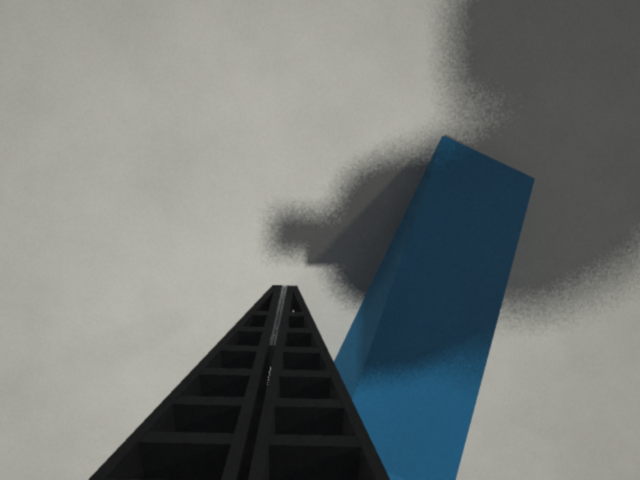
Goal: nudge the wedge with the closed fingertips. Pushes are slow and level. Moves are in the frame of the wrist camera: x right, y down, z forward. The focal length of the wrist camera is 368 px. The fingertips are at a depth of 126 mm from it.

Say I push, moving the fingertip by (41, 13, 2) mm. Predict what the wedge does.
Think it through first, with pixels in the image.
The push goes from (284, 293) to (403, 330).
In the image, it goes mostly right.
The center of mass is at (418, 330). Projected to the push's height, it's at (426, 341).
The push's line passes through the center of mass.
Pushing right, through the center of mass, slides it with almost no turn.
Answer: It slides along with almost no turn.

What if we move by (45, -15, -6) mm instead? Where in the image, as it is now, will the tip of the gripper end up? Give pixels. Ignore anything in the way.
(421, 251)

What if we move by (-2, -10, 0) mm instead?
(278, 263)

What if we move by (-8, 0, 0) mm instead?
(262, 293)

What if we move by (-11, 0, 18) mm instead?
(260, 287)

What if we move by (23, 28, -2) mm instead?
(352, 377)
